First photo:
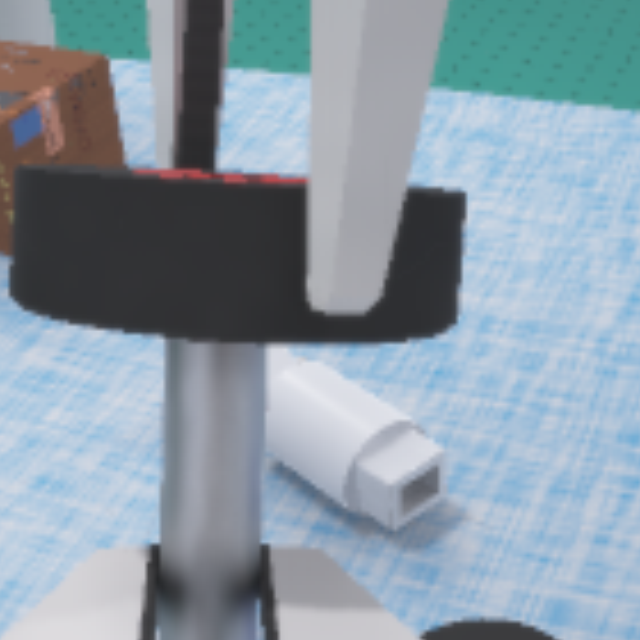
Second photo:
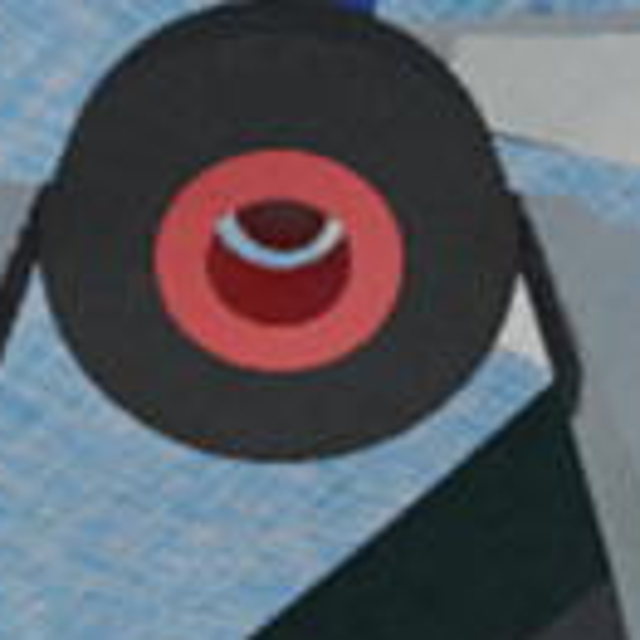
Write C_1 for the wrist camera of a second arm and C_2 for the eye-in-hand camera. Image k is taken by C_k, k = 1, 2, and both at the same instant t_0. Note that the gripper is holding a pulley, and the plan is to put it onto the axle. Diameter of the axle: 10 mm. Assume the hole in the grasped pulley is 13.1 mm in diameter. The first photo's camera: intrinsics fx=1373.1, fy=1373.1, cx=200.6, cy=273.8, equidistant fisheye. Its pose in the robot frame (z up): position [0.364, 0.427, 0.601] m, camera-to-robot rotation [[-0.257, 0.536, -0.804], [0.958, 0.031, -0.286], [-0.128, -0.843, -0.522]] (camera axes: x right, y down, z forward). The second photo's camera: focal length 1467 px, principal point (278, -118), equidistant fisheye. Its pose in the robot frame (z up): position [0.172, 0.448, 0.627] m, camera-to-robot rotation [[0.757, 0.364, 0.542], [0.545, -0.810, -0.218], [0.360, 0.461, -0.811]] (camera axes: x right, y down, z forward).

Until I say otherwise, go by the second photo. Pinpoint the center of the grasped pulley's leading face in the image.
(280, 206)
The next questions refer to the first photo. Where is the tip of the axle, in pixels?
(216, 340)
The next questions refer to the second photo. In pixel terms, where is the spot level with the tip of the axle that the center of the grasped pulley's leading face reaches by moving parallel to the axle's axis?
(283, 194)
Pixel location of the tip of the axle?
(281, 208)
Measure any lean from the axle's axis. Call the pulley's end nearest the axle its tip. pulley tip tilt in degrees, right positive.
-5
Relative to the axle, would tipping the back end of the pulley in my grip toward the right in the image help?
No
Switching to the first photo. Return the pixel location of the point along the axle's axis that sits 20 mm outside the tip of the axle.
(223, 132)
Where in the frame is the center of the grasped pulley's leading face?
(233, 311)
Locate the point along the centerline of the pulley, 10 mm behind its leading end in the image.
(239, 208)
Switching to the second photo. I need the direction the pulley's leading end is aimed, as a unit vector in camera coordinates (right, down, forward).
[0.01, -0.19, 0.98]
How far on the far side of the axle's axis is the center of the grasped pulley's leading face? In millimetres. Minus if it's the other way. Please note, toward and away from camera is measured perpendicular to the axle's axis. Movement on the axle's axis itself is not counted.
-1.5
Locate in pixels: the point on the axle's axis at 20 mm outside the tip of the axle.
(258, 300)
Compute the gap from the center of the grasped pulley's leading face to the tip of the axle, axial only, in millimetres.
2.8 mm
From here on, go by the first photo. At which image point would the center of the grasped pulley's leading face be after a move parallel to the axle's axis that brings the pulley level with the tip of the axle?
(232, 340)
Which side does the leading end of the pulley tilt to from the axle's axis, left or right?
left
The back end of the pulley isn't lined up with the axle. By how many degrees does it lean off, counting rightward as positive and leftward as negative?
+2°
